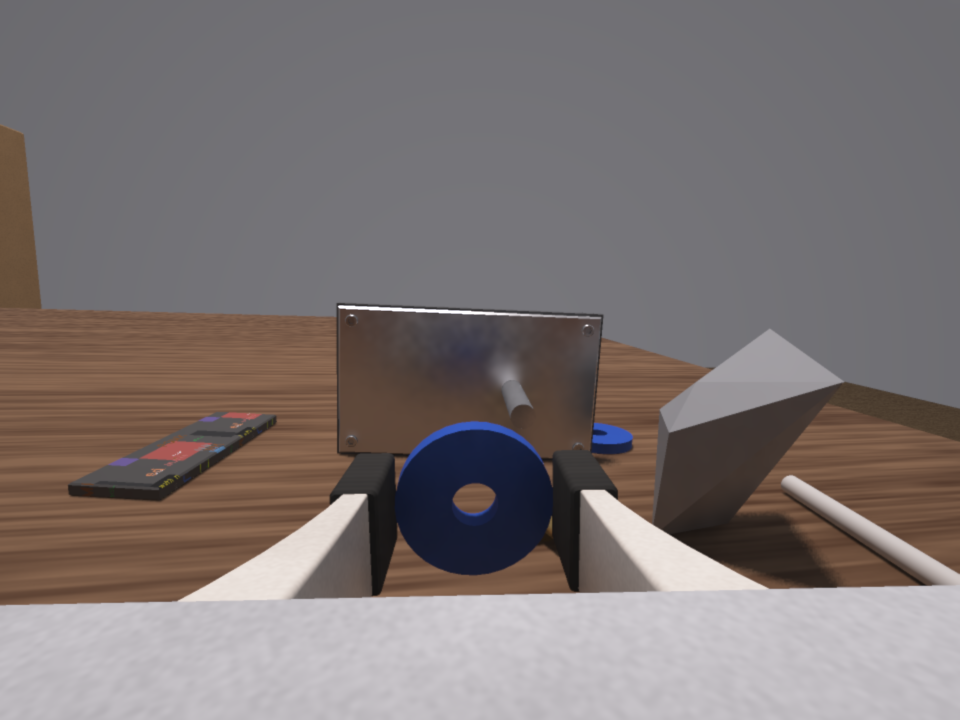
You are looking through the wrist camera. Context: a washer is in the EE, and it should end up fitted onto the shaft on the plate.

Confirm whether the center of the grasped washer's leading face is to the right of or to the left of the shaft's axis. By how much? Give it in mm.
left, 17 mm
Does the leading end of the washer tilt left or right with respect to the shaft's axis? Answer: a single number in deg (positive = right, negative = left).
-1
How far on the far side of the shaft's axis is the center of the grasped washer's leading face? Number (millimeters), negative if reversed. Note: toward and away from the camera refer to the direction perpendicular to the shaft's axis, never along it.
-4
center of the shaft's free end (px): [523, 416]
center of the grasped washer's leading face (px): [473, 493]
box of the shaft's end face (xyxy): [510, 404, 535, 428]
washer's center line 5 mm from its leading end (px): [474, 504]
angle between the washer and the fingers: 5°
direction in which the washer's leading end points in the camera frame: [-0.06, -0.21, 0.98]
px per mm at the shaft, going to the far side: 2.9
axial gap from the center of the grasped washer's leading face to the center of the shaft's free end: 59 mm
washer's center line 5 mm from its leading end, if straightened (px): [474, 503]
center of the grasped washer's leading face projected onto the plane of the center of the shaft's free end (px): [469, 416]
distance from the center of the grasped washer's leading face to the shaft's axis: 18 mm
